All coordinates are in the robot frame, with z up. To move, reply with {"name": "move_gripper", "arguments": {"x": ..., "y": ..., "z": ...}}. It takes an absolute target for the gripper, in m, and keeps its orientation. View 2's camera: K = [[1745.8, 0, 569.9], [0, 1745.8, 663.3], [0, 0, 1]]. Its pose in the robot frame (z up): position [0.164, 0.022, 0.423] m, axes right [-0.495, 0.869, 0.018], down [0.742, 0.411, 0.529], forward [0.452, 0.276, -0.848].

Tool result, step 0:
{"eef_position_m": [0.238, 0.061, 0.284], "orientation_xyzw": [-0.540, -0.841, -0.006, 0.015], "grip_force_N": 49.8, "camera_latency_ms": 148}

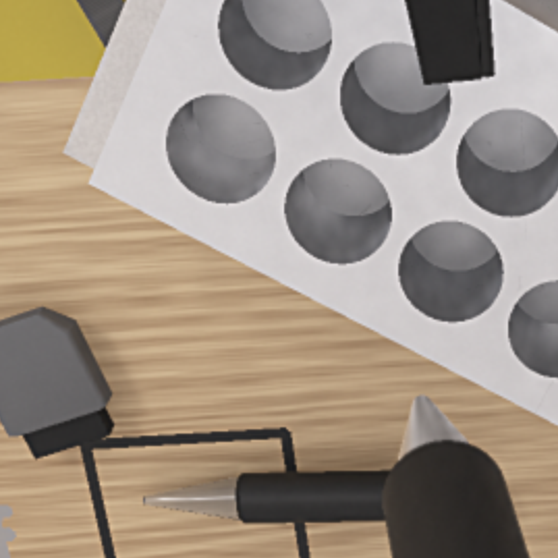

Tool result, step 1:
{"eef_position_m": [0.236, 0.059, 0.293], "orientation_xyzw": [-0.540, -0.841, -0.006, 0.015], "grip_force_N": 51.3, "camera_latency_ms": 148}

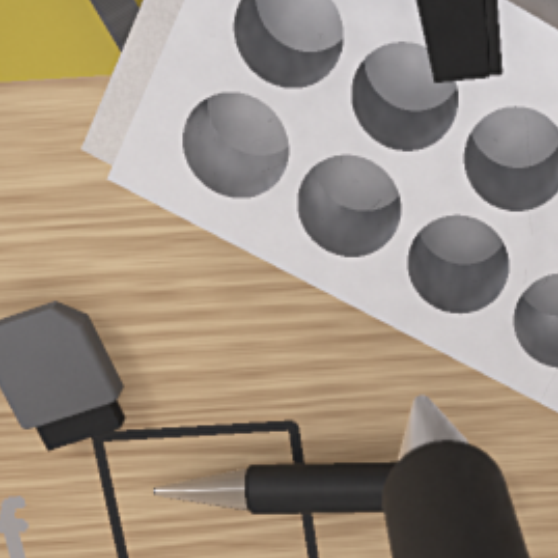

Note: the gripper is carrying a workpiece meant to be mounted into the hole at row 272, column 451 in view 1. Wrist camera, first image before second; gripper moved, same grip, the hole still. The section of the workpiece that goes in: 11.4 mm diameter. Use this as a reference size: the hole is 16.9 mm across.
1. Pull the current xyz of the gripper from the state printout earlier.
[0.236, 0.059, 0.293]

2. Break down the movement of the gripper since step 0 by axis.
[-0.002, -0.002, 0.009]

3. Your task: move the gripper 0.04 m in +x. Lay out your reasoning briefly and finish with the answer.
Now at [0.236, 0.059, 0.293]
Move by [0.040, 0.000, 0.000]
x: 0.236 + 0.040 = 0.276
y: 0.059 + 0.000 = 0.059
z: 0.293 + 0.000 = 0.293
Answer: {"name": "move_gripper", "arguments": {"x": 0.276, "y": 0.059, "z": 0.293}}

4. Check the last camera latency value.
148 ms
